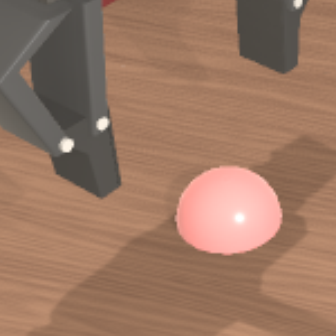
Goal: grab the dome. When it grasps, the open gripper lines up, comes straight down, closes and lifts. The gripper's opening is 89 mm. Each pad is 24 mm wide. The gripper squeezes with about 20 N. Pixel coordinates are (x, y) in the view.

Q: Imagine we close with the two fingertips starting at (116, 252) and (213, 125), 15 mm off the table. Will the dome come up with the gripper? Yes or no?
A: No
